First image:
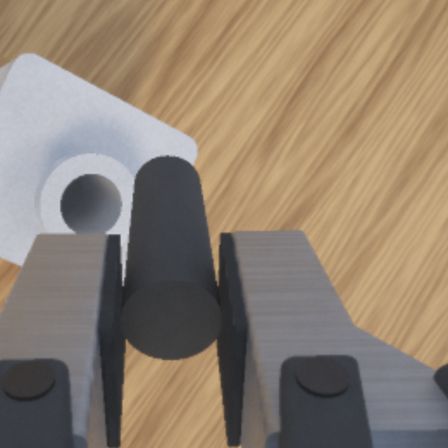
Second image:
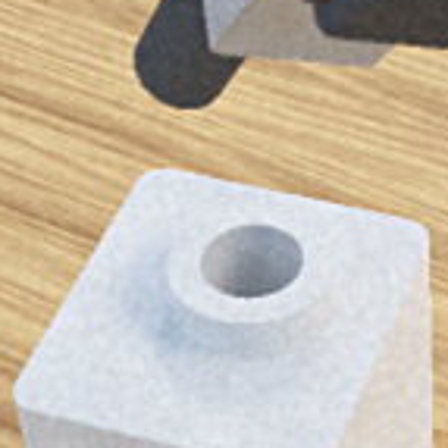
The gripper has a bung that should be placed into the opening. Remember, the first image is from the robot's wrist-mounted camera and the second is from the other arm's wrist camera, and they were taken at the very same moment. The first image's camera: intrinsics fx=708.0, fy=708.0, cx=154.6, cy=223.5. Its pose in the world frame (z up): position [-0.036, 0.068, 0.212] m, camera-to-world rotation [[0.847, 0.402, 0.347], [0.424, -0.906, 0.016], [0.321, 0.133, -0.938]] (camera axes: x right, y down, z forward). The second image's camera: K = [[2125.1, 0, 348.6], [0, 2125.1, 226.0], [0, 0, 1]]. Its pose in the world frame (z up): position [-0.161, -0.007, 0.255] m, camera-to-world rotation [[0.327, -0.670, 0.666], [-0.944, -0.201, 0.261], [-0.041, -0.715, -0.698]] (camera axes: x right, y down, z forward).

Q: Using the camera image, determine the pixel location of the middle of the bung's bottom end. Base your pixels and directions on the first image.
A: (167, 185)
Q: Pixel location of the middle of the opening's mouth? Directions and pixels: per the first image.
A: (91, 205)
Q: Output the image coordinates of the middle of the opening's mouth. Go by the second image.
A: (252, 260)
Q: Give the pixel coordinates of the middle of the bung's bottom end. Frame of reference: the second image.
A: (179, 68)
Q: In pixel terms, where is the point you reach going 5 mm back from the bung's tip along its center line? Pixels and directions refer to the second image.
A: (194, 44)
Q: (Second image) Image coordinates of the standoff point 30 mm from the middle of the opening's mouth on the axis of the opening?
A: (231, 64)
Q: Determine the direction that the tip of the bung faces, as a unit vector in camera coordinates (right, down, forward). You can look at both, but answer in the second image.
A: [-0.39, 0.47, 0.79]
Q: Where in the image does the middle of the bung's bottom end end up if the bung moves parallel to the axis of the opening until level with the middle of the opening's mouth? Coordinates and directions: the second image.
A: (199, 226)
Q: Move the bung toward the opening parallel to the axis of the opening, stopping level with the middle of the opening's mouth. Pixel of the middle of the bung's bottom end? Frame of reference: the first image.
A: (124, 175)
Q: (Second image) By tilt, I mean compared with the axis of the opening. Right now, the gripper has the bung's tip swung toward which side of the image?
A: Left
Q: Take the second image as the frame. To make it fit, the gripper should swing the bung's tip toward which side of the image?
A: Right
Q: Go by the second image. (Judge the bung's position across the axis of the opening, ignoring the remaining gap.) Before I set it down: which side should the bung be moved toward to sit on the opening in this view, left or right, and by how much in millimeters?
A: Right, 5.7 millimeters
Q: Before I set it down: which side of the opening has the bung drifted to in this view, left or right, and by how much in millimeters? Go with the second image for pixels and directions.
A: Left, 5.7 millimeters
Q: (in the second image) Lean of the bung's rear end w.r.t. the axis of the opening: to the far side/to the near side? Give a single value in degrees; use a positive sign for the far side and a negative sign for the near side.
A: -19
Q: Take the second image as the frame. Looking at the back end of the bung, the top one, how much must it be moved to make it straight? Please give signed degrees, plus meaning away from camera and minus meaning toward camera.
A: +19°
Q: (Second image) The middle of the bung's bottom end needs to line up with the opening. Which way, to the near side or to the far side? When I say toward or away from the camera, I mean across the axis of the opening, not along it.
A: near side
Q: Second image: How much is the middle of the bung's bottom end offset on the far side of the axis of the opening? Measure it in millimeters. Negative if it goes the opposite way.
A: 6.8
